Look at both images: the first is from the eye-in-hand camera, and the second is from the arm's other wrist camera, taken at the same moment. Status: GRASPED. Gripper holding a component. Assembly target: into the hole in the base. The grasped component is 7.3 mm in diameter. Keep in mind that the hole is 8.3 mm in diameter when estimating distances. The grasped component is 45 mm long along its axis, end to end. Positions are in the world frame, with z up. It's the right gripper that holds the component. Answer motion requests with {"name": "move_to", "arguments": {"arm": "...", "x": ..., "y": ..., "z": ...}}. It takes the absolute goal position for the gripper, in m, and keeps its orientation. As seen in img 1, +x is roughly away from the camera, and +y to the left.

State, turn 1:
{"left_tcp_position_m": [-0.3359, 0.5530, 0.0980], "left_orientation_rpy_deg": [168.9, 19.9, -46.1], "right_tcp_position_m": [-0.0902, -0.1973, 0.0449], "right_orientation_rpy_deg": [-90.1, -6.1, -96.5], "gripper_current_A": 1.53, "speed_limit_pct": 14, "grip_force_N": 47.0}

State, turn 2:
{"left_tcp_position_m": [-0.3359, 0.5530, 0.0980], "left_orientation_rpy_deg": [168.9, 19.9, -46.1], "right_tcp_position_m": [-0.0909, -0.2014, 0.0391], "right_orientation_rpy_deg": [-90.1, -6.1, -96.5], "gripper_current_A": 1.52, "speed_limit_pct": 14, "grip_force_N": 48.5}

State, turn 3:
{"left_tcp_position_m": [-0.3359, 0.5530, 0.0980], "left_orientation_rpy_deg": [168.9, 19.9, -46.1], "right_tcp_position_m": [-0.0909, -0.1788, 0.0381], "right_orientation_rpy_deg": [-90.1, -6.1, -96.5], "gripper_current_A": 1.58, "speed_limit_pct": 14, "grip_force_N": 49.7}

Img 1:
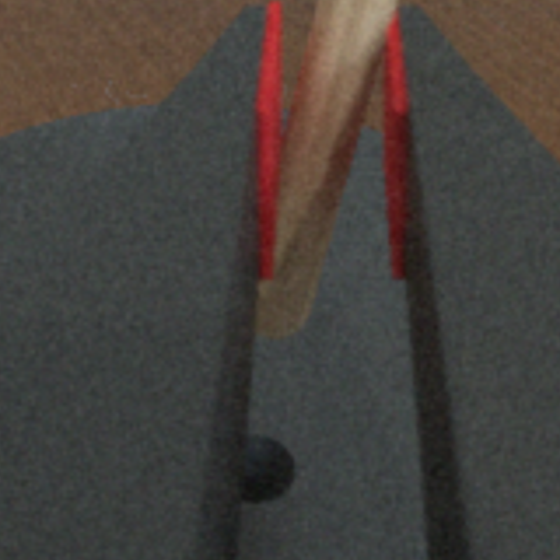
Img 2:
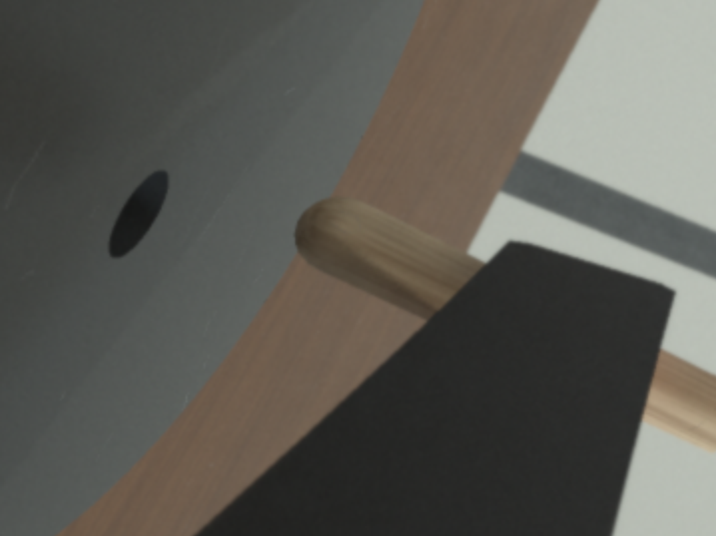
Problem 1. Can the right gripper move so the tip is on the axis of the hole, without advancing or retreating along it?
{"name": "move_to", "arguments": {"arm": "right", "x": -0.0977, "y": -0.1780, "z": 0.0381}}
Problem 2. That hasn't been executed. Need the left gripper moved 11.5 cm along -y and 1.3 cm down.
{"name": "move_to", "arguments": {"arm": "left", "x": -0.3359, "y": 0.4380, "z": 0.0850}}
